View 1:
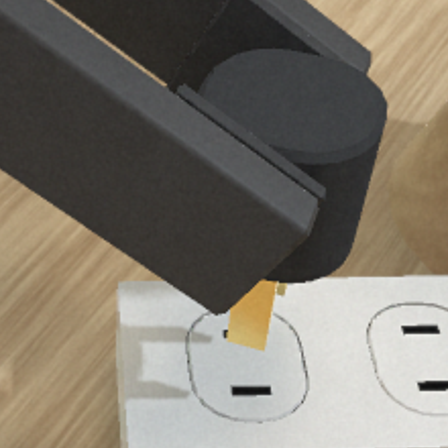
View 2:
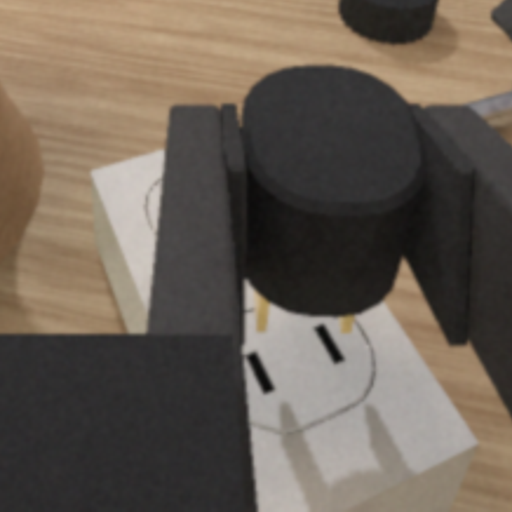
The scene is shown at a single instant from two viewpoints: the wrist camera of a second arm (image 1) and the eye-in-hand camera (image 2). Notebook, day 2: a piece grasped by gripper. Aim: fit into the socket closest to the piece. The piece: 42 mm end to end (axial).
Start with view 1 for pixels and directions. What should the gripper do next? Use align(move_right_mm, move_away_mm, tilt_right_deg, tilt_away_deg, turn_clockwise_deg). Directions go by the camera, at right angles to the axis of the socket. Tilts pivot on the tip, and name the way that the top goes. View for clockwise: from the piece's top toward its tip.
align(-0.1, -0.1, 2, -1, -23)
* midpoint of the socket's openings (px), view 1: [246, 361]
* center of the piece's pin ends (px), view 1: [256, 316]
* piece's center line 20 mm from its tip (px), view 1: [271, 225]
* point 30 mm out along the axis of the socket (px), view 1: [273, 236]
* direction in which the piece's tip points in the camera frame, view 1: [-0.01, 0.58, 0.82]
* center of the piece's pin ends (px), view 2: [301, 314]
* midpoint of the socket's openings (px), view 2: [295, 357]
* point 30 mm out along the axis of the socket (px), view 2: [314, 238]
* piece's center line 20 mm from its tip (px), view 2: [314, 234]
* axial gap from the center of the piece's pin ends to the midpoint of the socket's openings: 1.18 cm
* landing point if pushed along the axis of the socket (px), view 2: [294, 357]
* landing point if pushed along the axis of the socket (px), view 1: [247, 361]
